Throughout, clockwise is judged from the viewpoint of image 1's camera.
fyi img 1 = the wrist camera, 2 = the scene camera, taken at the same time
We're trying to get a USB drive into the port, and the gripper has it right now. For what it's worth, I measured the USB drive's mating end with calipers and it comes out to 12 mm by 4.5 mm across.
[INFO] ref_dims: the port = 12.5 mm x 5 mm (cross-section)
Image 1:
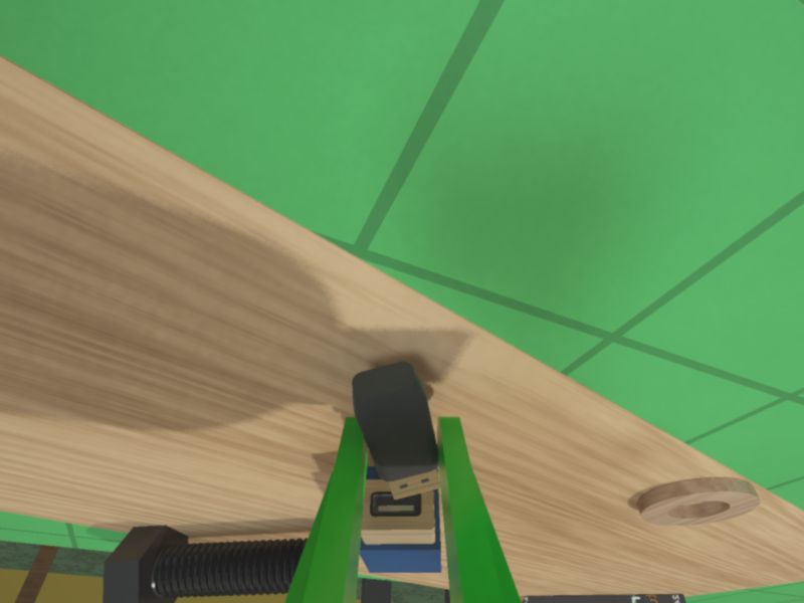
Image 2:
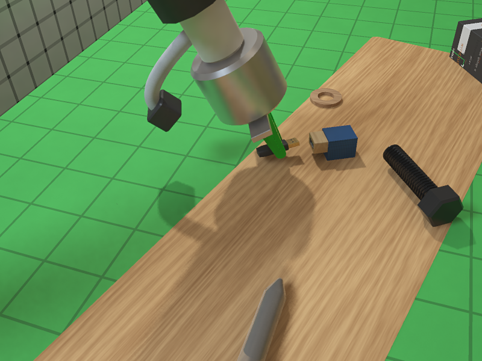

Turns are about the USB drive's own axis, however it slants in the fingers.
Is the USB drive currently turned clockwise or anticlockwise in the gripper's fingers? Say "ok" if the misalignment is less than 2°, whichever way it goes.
Anticlockwise
